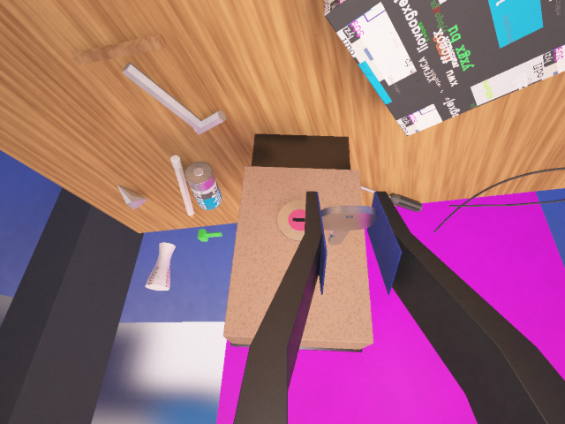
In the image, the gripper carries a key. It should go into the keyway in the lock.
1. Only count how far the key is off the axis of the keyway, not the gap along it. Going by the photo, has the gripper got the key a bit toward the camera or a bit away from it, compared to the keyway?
A bit toward the camera, 11 mm.

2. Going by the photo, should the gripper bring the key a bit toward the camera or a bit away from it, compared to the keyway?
A bit away from the camera, 11 mm.

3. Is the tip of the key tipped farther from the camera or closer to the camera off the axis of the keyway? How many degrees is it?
farther, 8°

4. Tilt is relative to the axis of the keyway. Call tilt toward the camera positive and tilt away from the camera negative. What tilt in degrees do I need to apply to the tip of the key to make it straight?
+8°

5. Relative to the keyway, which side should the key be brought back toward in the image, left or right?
Left

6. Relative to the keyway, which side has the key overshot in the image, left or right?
Right

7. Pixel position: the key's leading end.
(332, 243)

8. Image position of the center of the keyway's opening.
(300, 219)

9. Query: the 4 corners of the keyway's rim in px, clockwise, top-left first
(292, 217), (307, 218), (307, 221), (292, 221)

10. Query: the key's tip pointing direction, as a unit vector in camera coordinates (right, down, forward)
[0.00, 0.33, 0.94]

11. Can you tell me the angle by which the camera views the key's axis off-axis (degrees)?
16°

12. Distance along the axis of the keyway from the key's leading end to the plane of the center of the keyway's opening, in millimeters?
2 mm

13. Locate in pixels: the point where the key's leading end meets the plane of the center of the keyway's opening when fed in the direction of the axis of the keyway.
(332, 244)

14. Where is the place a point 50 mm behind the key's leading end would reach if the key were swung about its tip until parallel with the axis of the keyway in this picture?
(348, 197)
